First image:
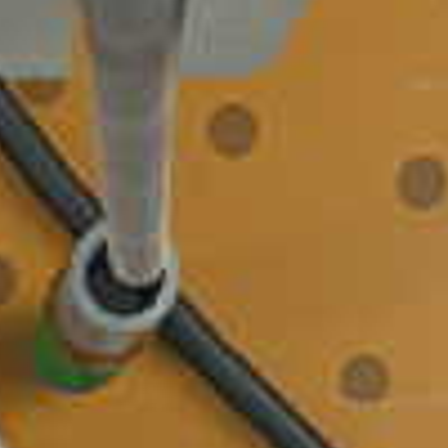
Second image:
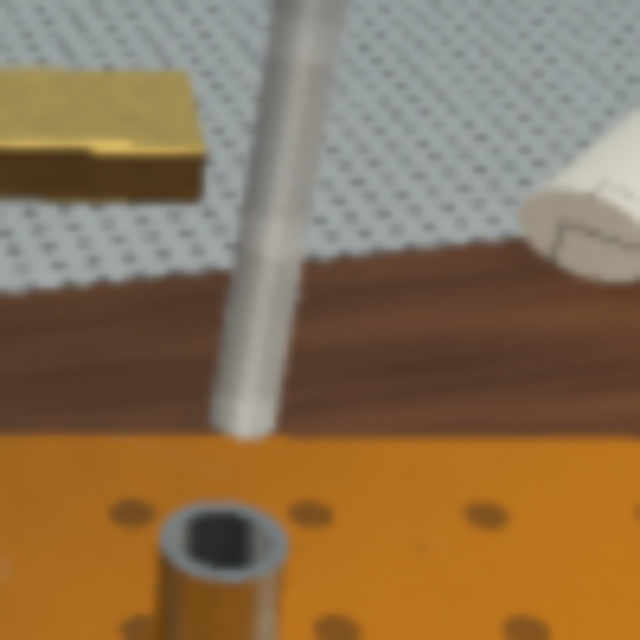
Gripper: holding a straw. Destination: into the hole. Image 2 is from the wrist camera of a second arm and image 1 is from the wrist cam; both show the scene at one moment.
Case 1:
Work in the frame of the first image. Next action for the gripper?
Swing the straw's rear end 5 degrees right and 5 degrees down in the image, pivoting on its tip. Then guide it straight in.
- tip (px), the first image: (138, 256)
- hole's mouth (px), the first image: (124, 275)
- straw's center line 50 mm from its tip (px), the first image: (131, 69)
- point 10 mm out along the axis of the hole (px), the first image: (132, 262)
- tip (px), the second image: (241, 422)
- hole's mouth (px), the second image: (223, 540)
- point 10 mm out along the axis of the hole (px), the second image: (234, 441)
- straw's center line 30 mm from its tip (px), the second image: (300, 56)
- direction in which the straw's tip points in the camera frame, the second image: [-0.12, 0.87, 0.47]
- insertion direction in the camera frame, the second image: [-0.05, 0.82, 0.58]
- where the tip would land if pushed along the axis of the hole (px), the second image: (228, 542)
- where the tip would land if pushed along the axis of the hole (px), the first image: (128, 271)
